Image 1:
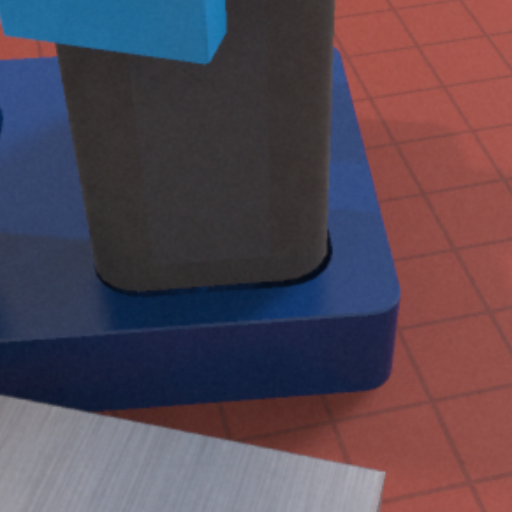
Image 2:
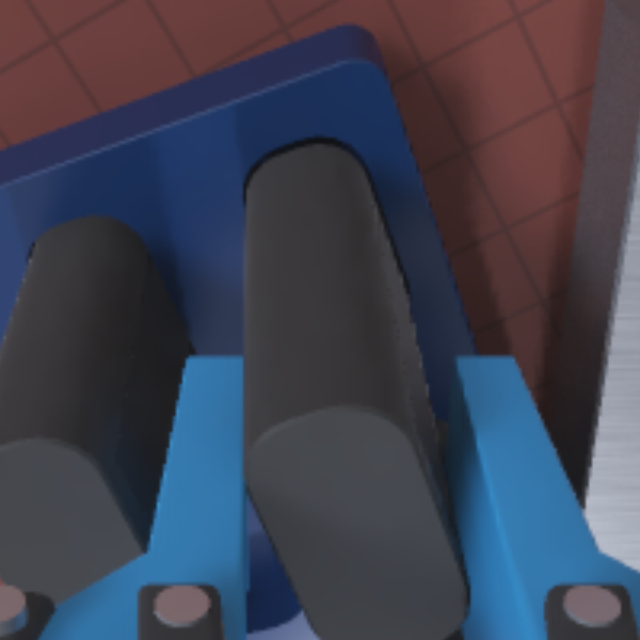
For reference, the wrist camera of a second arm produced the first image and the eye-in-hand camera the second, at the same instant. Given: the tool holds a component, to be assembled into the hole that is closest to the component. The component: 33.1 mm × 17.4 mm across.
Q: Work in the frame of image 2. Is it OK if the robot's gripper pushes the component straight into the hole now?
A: Yes. It's lined up and straight, so slide it straight in.
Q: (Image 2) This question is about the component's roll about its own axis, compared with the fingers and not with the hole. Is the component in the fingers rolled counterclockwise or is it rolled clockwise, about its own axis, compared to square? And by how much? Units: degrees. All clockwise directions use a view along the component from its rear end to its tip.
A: 20.5° counterclockwise
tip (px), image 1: (210, 245)
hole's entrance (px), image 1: (212, 247)
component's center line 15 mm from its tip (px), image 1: (204, 161)
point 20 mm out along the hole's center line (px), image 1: (205, 132)
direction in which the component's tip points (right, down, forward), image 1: [0.03, 0.67, 0.74]
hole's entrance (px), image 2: (328, 248)
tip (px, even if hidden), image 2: (328, 251)
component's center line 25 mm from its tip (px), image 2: (338, 339)
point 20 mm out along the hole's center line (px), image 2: (336, 315)
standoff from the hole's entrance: 0.3 mm
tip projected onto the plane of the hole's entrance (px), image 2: (328, 250)
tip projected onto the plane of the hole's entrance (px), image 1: (210, 247)
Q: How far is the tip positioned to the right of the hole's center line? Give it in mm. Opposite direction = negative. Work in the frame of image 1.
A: -0.3
